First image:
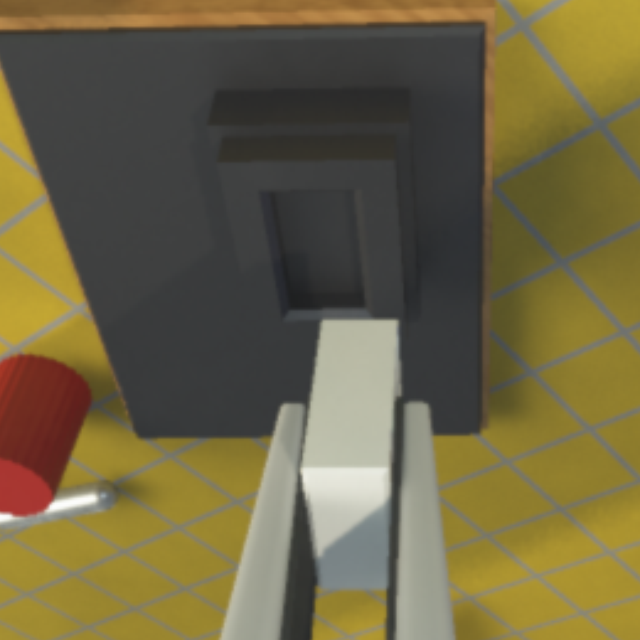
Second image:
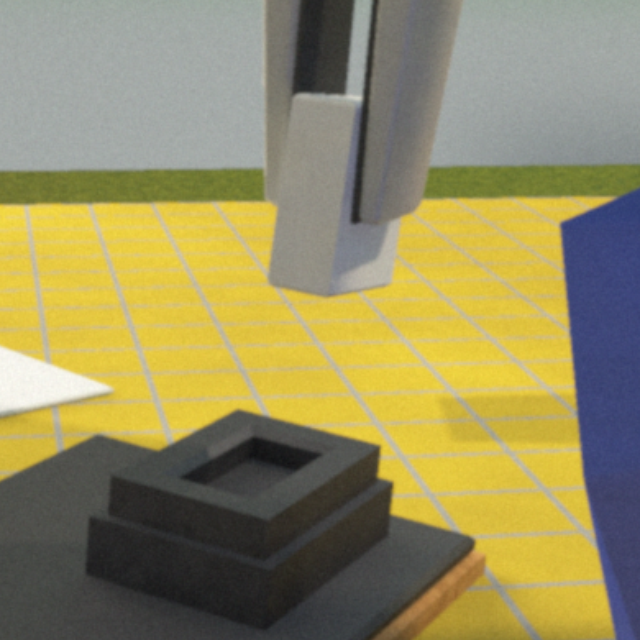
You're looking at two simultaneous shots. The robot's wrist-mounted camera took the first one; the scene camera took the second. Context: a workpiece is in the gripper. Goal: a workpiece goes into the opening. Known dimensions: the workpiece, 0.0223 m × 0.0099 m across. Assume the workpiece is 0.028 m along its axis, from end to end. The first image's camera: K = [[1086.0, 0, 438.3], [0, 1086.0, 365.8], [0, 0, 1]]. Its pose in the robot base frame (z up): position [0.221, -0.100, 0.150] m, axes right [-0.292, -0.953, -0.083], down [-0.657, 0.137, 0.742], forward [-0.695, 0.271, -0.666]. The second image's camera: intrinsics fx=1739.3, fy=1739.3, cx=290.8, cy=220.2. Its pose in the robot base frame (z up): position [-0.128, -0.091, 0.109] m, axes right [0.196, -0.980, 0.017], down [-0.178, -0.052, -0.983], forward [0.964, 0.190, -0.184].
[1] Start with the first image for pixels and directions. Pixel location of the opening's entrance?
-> [319, 258]
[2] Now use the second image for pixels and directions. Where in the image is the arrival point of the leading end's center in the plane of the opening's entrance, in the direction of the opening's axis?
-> [313, 467]
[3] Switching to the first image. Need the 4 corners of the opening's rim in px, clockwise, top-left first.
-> [268, 197], [353, 195], [365, 314], [289, 315]
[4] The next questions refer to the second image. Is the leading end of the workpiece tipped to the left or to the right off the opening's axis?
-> Left
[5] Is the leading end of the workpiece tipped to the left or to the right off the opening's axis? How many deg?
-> 3° left
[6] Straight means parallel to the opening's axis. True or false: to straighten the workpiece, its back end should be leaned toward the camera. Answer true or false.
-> true
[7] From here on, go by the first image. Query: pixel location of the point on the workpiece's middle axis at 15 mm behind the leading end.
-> [358, 457]
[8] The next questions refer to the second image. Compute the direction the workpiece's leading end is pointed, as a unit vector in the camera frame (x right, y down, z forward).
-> [-0.14, 0.98, 0.11]
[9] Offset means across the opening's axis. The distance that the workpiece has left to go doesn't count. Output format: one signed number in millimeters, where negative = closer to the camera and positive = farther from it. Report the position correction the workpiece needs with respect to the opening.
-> 1.0
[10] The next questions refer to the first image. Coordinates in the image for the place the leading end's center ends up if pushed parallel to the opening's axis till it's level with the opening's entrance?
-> [373, 243]
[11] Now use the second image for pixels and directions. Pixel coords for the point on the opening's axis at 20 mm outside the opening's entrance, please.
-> [262, 333]
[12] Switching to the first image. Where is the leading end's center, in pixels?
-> [365, 379]
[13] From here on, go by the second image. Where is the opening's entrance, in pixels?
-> [251, 459]
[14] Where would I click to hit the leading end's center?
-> [330, 286]
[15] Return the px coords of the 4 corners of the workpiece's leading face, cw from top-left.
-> [272, 286], [334, 276], [385, 287], [325, 298]
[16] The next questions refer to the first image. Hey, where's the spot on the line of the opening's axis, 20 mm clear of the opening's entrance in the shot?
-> [308, 351]
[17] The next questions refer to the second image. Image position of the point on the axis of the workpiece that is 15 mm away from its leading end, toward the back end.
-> [344, 186]
